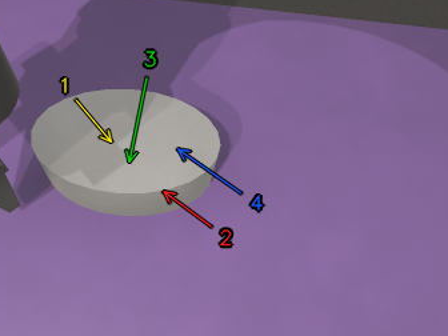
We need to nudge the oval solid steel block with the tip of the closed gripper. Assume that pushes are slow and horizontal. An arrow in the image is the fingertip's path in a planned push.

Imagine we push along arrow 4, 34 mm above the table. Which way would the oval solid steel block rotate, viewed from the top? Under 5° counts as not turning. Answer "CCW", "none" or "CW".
CCW
